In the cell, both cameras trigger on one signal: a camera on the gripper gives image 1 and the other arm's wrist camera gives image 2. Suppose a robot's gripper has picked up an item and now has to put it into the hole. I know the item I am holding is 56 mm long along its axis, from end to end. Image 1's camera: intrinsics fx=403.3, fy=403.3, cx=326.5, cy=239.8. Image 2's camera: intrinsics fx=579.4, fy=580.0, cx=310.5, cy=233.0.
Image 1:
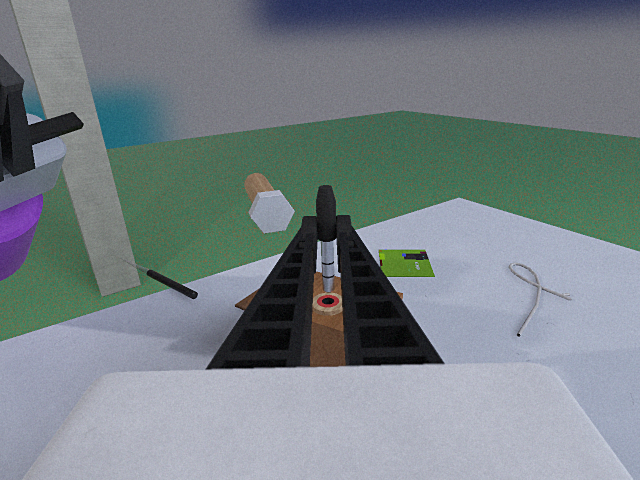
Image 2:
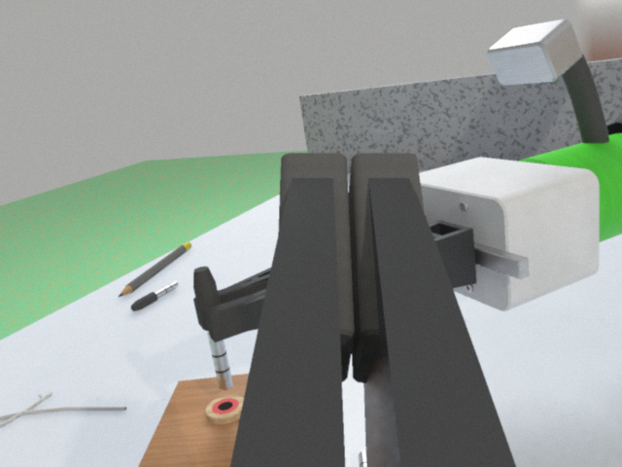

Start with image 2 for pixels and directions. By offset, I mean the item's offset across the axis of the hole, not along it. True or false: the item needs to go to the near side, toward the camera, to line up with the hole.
True
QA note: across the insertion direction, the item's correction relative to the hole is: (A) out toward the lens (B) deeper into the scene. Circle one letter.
A
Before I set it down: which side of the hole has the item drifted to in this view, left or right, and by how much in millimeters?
Right, 2.0 millimeters
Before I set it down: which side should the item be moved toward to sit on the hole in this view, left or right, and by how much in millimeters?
Left, 2.0 millimeters
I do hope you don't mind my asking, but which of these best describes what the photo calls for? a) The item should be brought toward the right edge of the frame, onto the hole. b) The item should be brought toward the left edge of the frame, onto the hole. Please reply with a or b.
b
